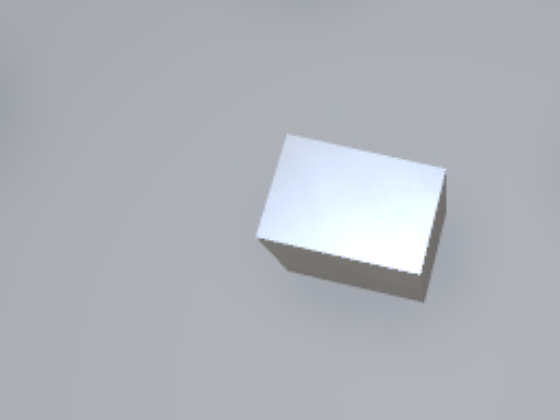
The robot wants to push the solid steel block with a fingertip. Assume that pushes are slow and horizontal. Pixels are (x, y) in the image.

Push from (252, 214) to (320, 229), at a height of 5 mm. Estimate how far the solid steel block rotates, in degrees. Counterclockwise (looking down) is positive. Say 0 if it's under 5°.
0
